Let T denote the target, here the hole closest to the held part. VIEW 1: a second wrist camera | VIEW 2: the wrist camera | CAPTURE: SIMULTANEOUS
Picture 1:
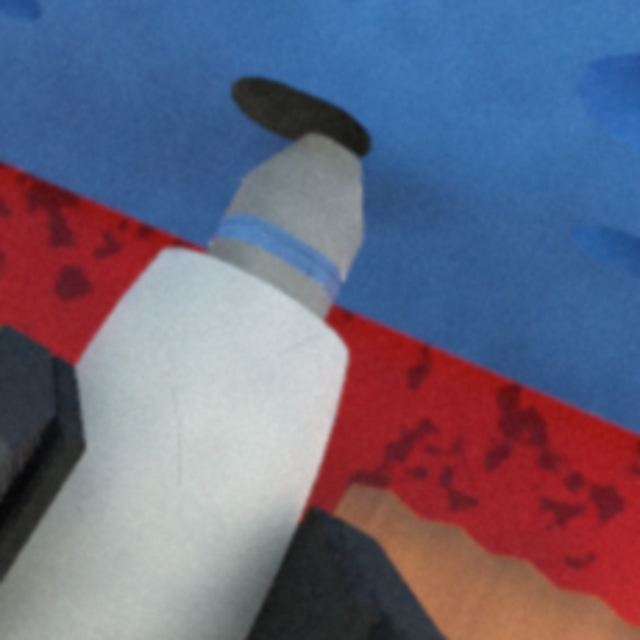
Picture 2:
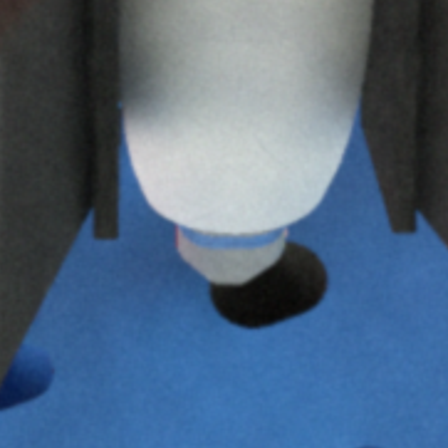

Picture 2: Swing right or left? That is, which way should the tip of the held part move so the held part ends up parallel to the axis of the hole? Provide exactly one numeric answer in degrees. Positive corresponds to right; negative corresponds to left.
1
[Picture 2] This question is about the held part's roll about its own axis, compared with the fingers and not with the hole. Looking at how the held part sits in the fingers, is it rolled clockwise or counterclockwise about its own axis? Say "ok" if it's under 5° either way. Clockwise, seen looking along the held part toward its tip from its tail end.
ok
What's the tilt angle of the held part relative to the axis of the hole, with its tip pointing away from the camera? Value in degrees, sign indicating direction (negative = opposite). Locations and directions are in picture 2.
1
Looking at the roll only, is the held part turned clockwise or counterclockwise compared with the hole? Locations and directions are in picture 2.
Clockwise
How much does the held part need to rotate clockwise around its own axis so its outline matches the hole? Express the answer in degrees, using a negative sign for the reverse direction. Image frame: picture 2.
-21
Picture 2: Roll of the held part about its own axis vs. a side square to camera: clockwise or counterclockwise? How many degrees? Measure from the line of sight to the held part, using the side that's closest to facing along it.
6° counterclockwise
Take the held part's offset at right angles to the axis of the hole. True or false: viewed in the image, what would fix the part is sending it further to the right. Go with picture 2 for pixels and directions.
True
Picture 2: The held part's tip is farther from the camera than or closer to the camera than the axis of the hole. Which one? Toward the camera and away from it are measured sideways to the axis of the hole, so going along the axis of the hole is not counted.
Farther
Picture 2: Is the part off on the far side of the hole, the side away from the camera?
Yes
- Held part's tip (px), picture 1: x=331, y=152
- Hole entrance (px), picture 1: x=300, y=118
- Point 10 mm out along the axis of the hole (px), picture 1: x=248, y=222
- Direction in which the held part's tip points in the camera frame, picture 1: [0.44, -0.85, 0.28]
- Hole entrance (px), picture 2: x=268, y=284
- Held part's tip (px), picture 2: x=228, y=268
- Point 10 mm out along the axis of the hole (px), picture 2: x=272, y=229
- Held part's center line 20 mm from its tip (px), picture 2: x=235, y=155
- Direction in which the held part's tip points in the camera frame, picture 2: [-0.02, 0.68, 0.74]
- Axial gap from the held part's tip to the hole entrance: 0.2 mm
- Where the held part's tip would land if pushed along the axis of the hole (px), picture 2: x=228, y=269
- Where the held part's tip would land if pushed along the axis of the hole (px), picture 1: x=332, y=150
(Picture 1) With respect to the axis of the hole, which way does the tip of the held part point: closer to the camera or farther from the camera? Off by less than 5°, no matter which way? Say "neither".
neither
